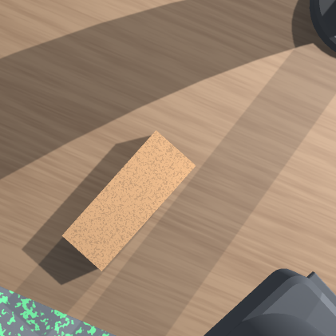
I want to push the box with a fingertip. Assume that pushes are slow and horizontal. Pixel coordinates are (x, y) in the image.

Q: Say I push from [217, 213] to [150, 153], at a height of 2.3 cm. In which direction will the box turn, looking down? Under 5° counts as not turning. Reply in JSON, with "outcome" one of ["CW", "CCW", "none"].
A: {"outcome": "CCW"}
